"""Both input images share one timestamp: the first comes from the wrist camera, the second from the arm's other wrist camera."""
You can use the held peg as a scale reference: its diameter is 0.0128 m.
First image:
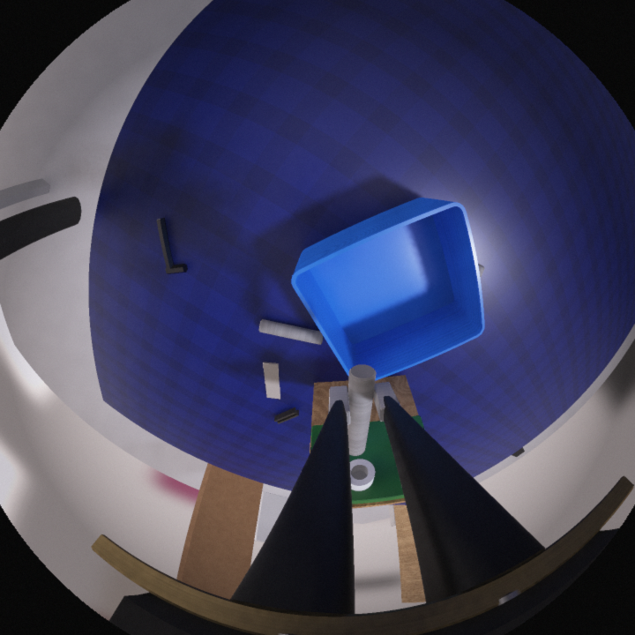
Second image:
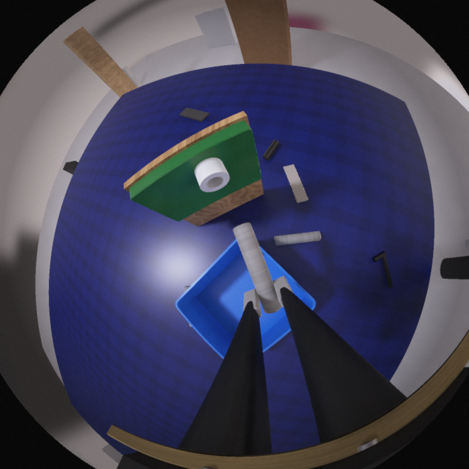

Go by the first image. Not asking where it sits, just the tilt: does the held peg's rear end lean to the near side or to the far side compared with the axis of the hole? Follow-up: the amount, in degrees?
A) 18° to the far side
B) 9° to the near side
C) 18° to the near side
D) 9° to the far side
D
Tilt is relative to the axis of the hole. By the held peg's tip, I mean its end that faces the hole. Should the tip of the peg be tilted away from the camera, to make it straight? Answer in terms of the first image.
Yes
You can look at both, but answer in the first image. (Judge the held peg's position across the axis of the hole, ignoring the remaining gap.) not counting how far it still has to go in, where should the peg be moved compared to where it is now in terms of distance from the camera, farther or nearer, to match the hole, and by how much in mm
nearer, 2.6 mm
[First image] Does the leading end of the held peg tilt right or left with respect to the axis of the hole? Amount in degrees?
left, 3°
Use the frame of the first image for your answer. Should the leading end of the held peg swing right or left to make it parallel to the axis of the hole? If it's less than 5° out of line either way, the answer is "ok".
ok
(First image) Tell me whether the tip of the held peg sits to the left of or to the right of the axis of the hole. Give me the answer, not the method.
left
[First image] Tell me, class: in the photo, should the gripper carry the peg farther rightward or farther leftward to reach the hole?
It should carry it farther rightward.
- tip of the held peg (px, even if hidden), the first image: [355, 448]
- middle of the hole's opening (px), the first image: [359, 472]
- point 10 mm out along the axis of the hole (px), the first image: [360, 467]
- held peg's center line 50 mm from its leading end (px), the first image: [361, 391]
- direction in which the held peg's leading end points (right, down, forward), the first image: [0.04, 0.92, 0.38]
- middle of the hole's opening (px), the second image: [215, 182]
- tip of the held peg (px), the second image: [241, 225]
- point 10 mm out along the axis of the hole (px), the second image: [219, 193]
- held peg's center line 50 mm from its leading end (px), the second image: [267, 294]
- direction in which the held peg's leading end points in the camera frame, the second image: [-0.36, -0.93, 0.10]
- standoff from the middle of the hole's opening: 37.8 mm
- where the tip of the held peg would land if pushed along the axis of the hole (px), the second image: [221, 182]
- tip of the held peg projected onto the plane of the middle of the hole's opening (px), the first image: [354, 468]
